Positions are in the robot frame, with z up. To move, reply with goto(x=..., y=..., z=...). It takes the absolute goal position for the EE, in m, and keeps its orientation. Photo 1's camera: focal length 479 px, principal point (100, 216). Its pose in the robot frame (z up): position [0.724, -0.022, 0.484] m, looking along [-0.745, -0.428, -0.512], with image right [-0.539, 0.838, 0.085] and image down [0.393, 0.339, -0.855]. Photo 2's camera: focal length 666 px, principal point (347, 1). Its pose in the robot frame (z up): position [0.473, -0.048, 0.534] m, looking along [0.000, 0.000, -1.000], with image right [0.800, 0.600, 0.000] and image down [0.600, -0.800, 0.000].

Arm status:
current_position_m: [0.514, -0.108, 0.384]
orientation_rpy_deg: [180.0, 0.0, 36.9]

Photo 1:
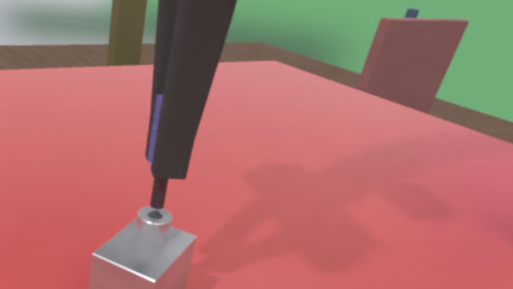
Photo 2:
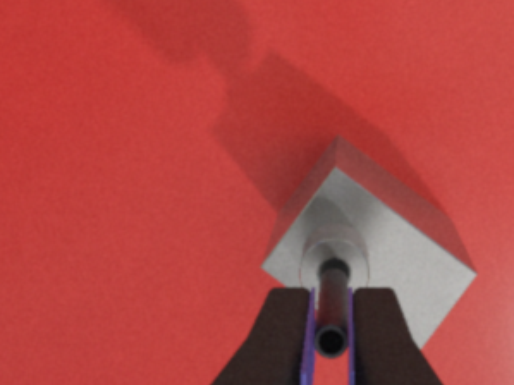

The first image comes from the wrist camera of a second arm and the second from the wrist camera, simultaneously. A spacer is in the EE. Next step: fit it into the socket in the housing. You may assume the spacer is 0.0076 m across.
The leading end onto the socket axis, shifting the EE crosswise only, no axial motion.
goto(x=0.514, y=-0.108, z=0.384)
